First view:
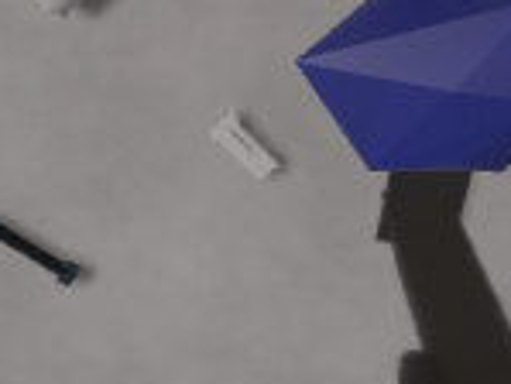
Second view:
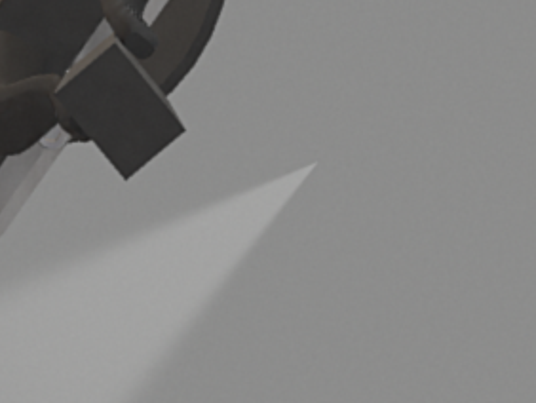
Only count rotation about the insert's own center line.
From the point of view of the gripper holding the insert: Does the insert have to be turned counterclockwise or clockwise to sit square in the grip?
Clockwise
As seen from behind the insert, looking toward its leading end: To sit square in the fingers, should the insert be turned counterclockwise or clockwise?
Clockwise
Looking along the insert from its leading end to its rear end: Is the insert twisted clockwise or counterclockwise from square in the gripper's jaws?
Clockwise
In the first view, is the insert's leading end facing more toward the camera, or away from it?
Away
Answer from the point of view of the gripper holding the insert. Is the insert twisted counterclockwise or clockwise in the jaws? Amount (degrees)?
Counterclockwise, 14.2°
